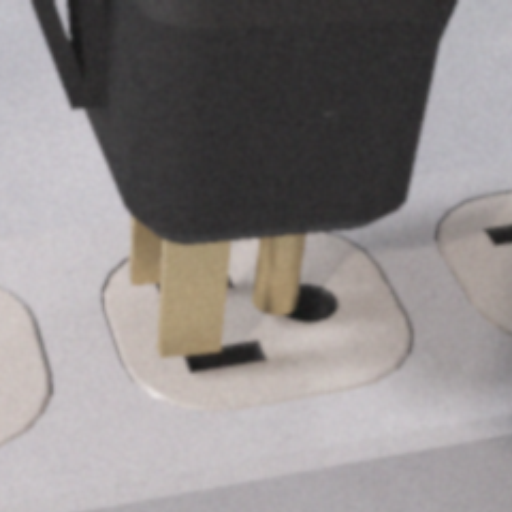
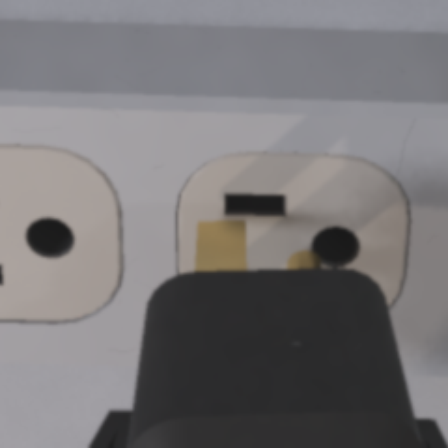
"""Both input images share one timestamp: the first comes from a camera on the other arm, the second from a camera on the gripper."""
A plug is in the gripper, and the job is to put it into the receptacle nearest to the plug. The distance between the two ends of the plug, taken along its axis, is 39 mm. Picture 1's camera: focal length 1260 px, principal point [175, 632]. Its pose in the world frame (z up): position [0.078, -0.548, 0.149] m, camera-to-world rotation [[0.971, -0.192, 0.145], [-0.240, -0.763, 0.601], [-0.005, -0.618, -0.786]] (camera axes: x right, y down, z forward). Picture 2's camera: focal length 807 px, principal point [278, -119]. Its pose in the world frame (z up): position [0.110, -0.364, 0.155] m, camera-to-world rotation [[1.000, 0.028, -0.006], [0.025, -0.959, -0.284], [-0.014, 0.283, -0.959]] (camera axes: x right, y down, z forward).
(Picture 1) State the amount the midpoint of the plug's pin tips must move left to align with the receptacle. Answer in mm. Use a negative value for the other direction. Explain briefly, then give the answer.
Leading end at [220, 311], receptacle at [255, 311]
Gap along the axis ≈ 1.9 mm
Pushed straight in, it lands at [220, 325]
Its miss has a component of 34.3 px left
Scale that way ≈ 9.35 px/mm
Offset = 34.3 / 9.35 = 3.7 mm
Final answer: -3.7
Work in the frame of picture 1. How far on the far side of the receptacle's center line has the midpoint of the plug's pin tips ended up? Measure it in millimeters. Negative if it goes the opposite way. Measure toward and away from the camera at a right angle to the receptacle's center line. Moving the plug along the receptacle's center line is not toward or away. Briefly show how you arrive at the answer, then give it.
Picture 1: leading end at [220, 311], receptacle at [255, 311]
Picture 2: leading end at [260, 263], receptacle at [292, 245]
Let g be the gap along the axis, d the offset away from picture 1's camera, and s the offset to the right in picture 1
s ≈ -3.7 mm
In picture 1 it looks -0.1 mm out along the axis: 0.79 g + 0.61 d + 0.01 s = -0.1
In picture 2 it looks 2.2 mm out along the axis: 0.65 g - 0.72 d + 0.25 s = 2.2
Solving: g = 1.9 mm, d = -2.6 mm
Final answer: -2.6
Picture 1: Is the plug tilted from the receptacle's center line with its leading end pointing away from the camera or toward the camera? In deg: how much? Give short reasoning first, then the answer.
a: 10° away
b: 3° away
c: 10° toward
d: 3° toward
If it were straight, the plug would be seen about 52° from end-on
It's seen about 55° from end-on
Its tail end leans 55 - 52 = 3° away from the camera, so its leading end points toward the camera
Final answer: d
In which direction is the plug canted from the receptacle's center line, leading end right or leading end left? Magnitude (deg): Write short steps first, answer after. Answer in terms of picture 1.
Leading end at [220, 311]
30 mm back along its center line: [247, 20]
If it were straight, that would be at [228, 27]
The difference has a component of 19.0 px right
At about 11.51 px/mm, that's 19.0 / 11.51 = 1.7 mm
Its tail end leans asin(1.7 / 30) = 3° that way, so its leading end points left
Final answer: Left, 3°
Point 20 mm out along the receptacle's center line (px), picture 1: [264, 139]
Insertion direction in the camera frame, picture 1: [0.00, 0.62, 0.79]
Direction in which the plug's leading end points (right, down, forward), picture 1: [-0.05, 0.65, 0.76]
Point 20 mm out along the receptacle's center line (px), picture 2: [292, 373]
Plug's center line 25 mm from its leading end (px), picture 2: [267, 434]
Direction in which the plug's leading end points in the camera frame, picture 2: [-0.05, -0.25, 0.97]
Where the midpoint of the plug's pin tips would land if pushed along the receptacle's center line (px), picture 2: [260, 253]
